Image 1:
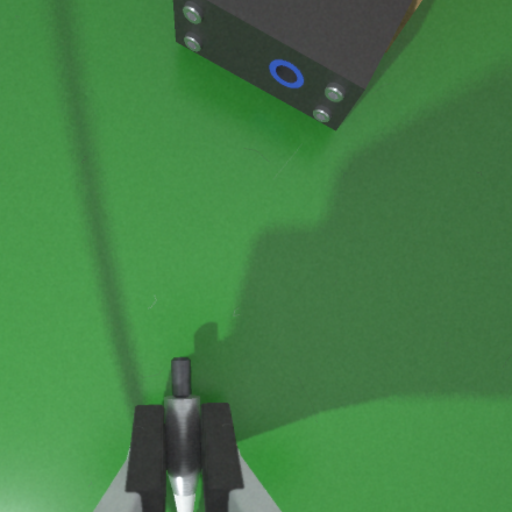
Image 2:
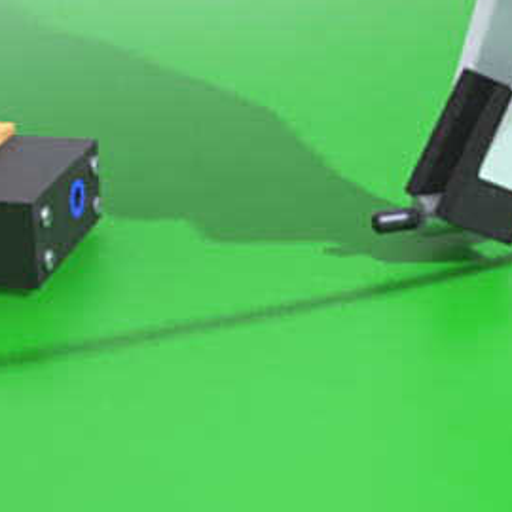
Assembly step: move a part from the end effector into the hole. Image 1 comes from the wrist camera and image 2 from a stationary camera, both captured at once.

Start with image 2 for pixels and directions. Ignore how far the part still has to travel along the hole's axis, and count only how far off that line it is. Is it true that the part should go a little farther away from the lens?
No

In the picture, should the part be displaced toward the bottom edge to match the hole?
No

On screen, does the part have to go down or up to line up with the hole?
Up

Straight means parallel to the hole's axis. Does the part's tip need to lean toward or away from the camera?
It needs to lean away from the camera.

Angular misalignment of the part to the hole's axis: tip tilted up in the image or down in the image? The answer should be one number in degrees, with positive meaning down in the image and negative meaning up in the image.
10

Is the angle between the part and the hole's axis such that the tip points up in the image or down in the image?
down
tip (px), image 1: (180, 357)
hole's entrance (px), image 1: (286, 74)
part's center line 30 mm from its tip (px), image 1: (183, 463)
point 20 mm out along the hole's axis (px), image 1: (246, 154)
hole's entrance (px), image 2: (77, 198)
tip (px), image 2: (374, 223)
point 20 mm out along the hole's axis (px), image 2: (155, 203)
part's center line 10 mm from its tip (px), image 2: (413, 218)
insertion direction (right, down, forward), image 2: [-0.95, -0.11, 0.28]
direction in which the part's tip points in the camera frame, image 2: [-0.98, 0.14, -0.15]
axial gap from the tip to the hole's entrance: 71.7 mm
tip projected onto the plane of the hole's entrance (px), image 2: (88, 204)
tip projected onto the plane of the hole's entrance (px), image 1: (311, 100)
